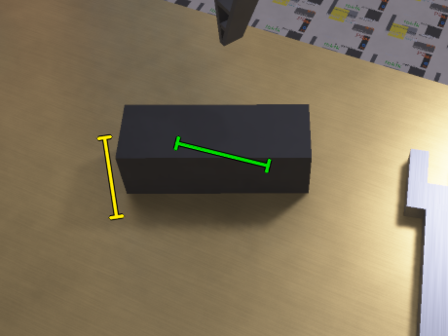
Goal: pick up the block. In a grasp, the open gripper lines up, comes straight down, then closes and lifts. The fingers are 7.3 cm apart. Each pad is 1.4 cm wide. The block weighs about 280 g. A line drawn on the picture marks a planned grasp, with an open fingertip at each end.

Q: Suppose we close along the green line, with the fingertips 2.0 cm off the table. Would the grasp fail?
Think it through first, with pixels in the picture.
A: Open fingertips: [177, 143] and [267, 165]
Way in: a finger hits the block at [170, 114].
Answer: Yes.
